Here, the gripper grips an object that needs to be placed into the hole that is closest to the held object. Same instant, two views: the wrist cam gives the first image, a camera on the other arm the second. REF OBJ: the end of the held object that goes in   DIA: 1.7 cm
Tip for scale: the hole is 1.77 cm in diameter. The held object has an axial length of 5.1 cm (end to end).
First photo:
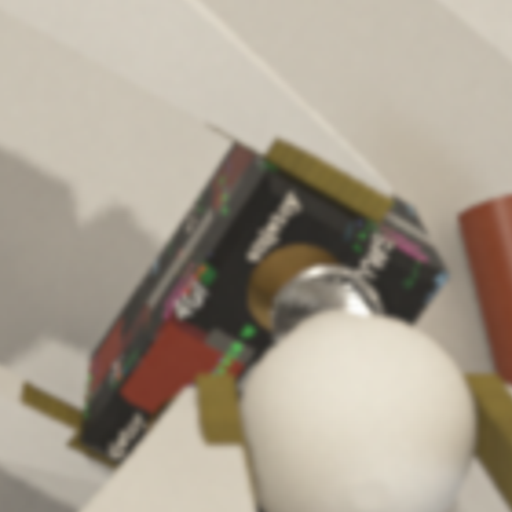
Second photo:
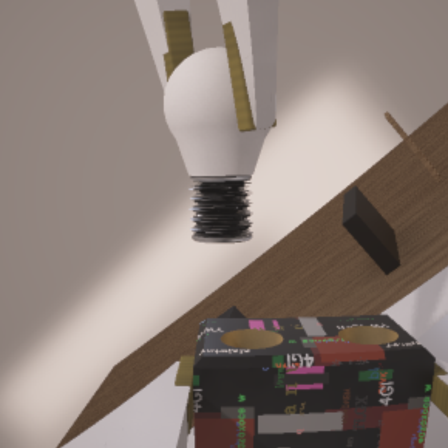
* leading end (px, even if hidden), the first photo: x=325, y=315
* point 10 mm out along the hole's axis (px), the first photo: x=303, y=316
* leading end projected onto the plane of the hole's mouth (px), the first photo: x=305, y=243
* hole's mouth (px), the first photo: x=298, y=291

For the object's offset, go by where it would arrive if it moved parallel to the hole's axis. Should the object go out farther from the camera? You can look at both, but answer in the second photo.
Yes

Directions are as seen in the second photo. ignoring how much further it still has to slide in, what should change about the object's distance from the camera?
make it farther
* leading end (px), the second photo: x=221, y=238
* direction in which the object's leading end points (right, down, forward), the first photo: [-0.01, -0.18, 0.98]
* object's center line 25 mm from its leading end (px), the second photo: x=220, y=144
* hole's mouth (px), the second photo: x=251, y=338
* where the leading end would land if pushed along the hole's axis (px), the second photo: x=222, y=343
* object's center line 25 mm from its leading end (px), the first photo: x=345, y=392
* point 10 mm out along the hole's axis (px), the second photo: x=252, y=304
